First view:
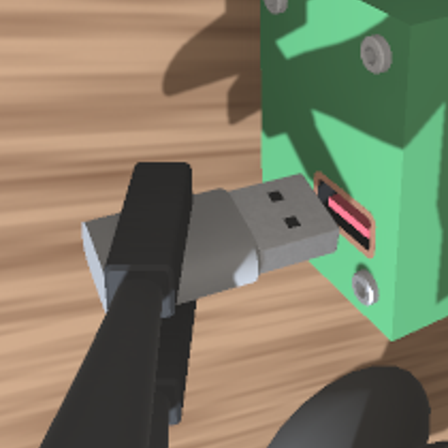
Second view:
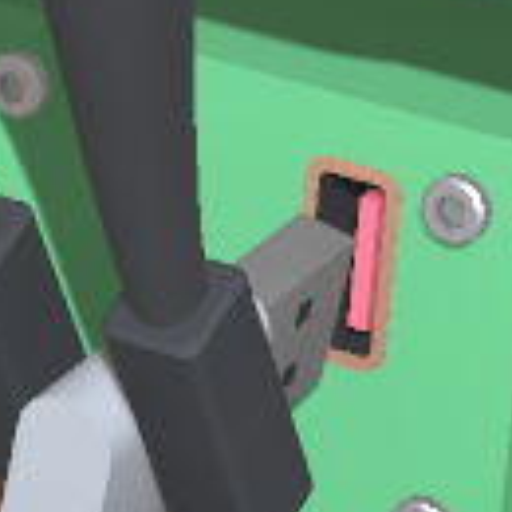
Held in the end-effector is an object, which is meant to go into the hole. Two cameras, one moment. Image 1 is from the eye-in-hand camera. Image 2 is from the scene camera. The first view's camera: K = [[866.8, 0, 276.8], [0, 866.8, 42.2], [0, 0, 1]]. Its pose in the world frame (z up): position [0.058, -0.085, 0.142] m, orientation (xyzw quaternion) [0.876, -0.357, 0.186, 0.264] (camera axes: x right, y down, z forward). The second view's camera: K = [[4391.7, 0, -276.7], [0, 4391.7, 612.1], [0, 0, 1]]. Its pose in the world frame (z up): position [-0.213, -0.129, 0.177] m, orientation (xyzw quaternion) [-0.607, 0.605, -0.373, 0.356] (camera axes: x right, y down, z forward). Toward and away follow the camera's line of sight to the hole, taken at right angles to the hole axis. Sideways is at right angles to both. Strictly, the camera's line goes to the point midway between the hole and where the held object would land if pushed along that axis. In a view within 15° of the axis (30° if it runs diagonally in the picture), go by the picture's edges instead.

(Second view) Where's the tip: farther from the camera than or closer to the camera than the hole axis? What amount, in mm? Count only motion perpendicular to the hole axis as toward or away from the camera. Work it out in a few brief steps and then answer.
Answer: The second view: tip at (311, 295), hole at (345, 264)
The first view: tip at (319, 211), hole at (343, 213)
Let g be the gap along the axis, d the offset away from the second view's camera, and s the offset downward in the second view
s ≈ 0.6 mm
In the second view it looks 3.0 mm out along the axis: 0.58 g + 0.81 d = 3.0
In the first view it looks 3.1 mm out along the axis: 0.87 g + 0.02 d + 0.49 s = 3.1
Solving: g = 3.2 mm, d = 1.4 mm
Answer: 1.4 mm farther
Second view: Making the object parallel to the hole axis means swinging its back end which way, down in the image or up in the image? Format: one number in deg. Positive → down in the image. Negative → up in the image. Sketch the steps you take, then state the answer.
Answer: Tip at (311, 295)
30 mm back along its center line: (67, 485)
If it were straight, that would be at (69, 442)
The difference has a component of 35.9 px down in the image
At about 15.77 px/mm, that's 35.9 / 15.77 = 2.3 mm
Its back end leans asin(2.3 / 30) = 4° that way, so its tip points up in the image
Answer: -4
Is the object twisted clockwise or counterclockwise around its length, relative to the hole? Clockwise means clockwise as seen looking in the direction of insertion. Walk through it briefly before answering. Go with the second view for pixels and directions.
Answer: Across its tip, its midline runs from (284, 281) to (339, 309)
Matched to the hole, that would run from (283, 286) to (340, 304)
So it's rolled about 11° clockwise
Answer: clockwise
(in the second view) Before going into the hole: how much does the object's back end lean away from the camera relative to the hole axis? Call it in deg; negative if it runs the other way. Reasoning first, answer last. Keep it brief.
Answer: If it were straight, the object would be seen about 36° from end-on
It's seen about 41° from end-on
Its back end leans 41 - 36 = 5° farther from the camera, so its tip points closer to the camera
Answer: +5
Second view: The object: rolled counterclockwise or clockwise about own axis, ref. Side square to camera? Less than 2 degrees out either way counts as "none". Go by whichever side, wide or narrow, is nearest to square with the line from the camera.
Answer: counterclockwise
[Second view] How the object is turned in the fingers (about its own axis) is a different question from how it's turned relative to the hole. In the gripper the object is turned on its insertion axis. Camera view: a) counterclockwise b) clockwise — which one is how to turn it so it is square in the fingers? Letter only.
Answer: a
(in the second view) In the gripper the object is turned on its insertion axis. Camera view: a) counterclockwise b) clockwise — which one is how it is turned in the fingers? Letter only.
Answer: b
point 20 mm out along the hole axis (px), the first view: (216, 258)
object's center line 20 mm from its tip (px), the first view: (183, 247)
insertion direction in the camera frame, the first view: [0.86, -0.20, 0.47]
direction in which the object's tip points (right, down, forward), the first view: [0.91, -0.16, 0.39]
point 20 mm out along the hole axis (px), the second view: (190, 358)
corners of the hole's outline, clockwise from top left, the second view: (320, 168), (387, 187), (370, 359), (304, 339)
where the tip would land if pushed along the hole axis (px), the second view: (335, 281)
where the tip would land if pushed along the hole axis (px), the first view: (337, 204)
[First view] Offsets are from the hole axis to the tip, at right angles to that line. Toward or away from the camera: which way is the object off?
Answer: Away from the camera
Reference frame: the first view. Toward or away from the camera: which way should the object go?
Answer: Toward the camera
